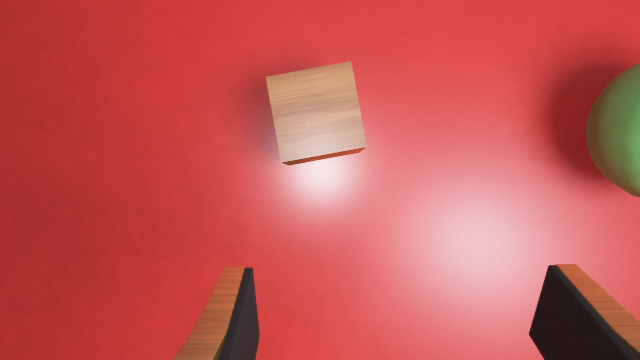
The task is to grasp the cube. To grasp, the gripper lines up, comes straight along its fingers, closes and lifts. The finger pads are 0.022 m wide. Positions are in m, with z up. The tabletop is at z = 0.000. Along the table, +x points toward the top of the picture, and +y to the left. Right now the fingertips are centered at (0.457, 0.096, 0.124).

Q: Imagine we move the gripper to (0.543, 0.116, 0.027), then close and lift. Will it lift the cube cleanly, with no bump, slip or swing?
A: Yes

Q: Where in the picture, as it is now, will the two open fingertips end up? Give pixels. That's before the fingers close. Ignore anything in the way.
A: (248, 67) and (389, 66)

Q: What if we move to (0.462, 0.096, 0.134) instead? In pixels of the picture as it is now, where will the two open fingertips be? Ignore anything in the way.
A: (249, 291) and (562, 288)
